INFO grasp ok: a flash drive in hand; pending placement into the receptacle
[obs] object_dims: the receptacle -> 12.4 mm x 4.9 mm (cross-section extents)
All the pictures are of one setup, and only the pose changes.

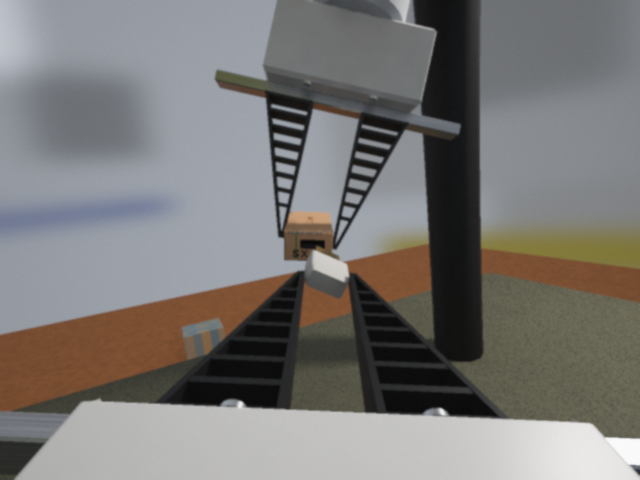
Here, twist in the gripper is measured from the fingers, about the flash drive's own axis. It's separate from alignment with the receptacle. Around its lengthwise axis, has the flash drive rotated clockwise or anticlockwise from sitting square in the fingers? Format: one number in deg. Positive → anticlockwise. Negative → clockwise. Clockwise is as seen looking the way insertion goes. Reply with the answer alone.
-22.4
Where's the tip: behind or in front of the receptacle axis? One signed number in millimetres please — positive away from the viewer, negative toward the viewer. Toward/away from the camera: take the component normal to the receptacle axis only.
2.5
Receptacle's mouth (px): [312, 244]
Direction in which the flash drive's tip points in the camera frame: [0.02, -0.33, 0.94]
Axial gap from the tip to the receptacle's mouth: 9.6 mm

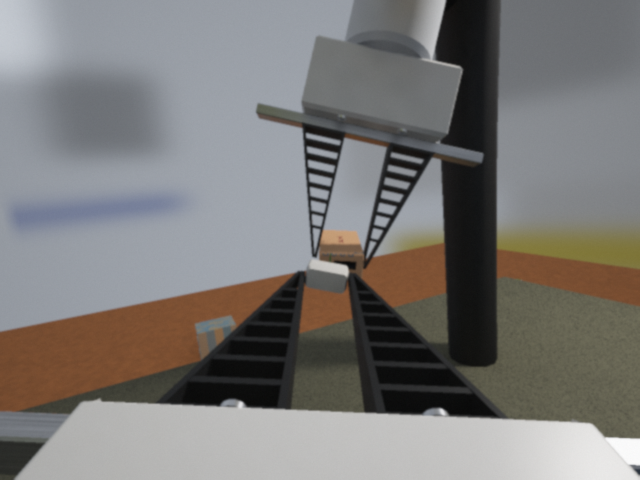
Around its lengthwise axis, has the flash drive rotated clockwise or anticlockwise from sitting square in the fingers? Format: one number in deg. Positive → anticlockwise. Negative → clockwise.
-7.9
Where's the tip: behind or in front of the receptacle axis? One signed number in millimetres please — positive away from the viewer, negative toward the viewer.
-8.4
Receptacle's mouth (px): [344, 265]
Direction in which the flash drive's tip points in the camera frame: [0.06, -0.11, 0.99]
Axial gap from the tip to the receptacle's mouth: 21.6 mm

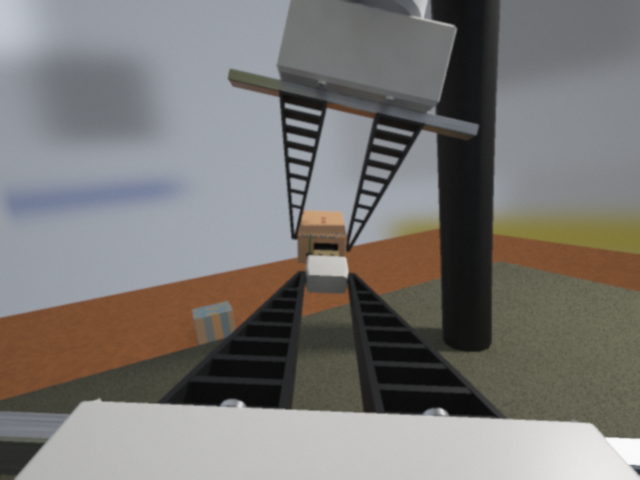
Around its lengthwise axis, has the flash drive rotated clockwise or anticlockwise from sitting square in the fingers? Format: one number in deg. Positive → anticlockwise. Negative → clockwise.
0.0
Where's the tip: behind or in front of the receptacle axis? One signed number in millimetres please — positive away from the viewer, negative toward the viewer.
0.0
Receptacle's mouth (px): [325, 247]
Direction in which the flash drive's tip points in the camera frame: [0.02, -0.33, 0.94]
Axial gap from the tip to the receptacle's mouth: 9.5 mm

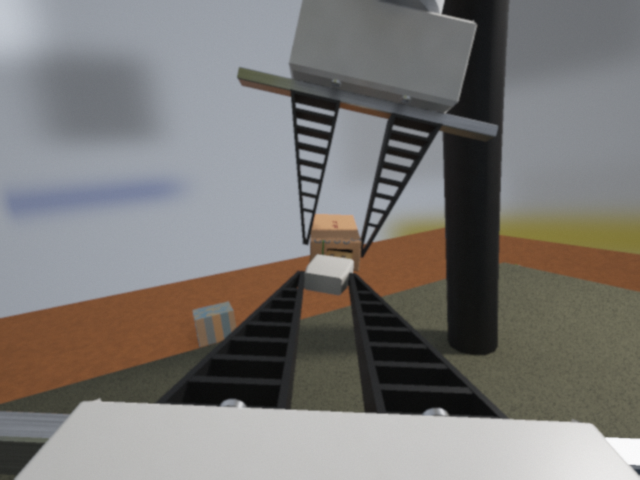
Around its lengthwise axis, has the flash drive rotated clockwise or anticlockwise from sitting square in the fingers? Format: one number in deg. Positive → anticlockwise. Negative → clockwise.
0.0
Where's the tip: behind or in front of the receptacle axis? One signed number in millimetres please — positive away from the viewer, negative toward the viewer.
-0.1
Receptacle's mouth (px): [339, 253]
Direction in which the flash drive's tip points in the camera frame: [0.29, -0.31, 0.91]
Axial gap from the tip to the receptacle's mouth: 3.3 mm

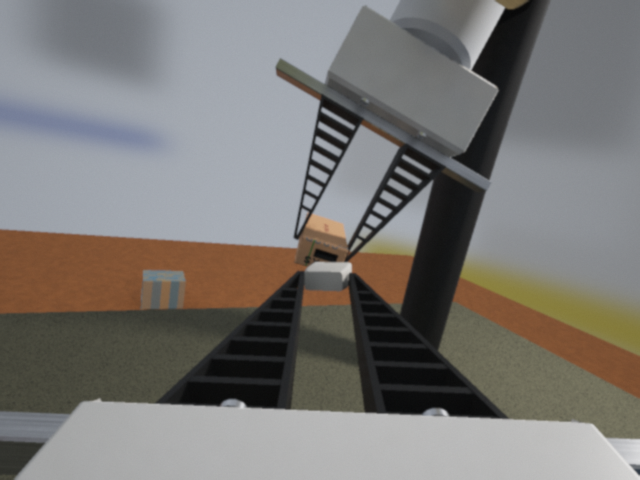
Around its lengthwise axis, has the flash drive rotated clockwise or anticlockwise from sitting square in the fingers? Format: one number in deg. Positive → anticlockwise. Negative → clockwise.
3.8
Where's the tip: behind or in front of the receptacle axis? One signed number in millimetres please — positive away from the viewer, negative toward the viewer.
0.5
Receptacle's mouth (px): [325, 255]
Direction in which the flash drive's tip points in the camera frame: [0.24, -0.10, 0.97]
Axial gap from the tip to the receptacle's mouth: 13.5 mm

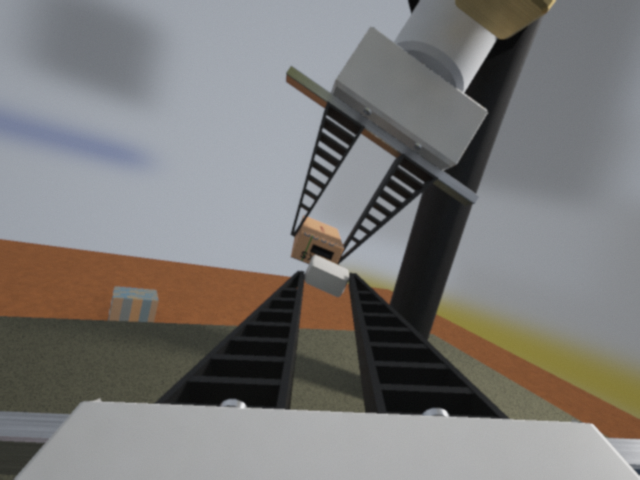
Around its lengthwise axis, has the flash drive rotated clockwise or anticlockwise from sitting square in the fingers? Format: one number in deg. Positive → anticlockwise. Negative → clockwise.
-21.8
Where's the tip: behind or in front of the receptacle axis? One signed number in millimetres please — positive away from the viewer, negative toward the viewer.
1.5
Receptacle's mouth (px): [322, 252]
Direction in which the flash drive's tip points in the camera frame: [0.07, -0.14, 0.99]
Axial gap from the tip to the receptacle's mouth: 17.6 mm

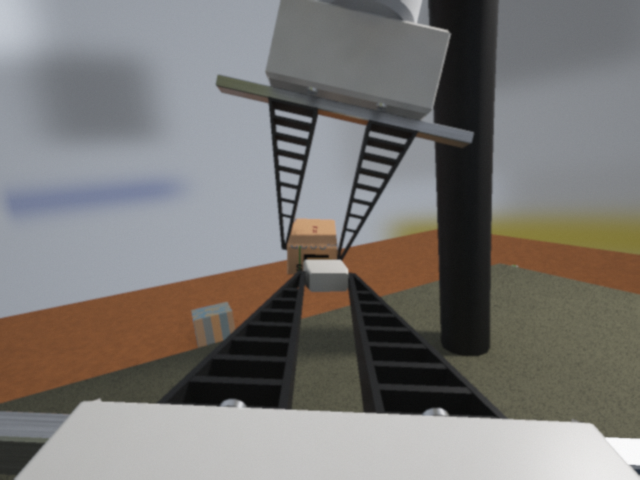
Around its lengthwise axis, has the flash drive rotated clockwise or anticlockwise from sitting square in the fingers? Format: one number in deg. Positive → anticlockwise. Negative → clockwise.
0.5
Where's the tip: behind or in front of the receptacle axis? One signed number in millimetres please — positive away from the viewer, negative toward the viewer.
0.2
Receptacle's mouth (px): [316, 258]
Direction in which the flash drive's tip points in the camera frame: [-0.11, -0.19, 0.98]
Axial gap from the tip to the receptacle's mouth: 3.7 mm
